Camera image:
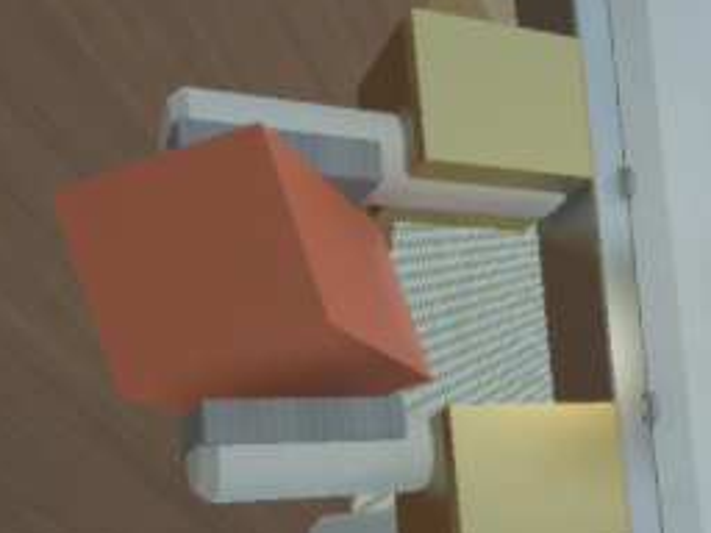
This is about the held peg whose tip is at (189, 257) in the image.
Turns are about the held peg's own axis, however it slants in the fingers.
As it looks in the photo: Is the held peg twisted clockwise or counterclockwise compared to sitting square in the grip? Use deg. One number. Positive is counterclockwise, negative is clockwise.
14
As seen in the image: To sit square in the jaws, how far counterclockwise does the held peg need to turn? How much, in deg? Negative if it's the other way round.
-14
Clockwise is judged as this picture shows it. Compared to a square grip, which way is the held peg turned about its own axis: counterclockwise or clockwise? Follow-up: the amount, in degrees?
Counterclockwise, 14°
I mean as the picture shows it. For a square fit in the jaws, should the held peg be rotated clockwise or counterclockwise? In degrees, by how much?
Clockwise, 14°
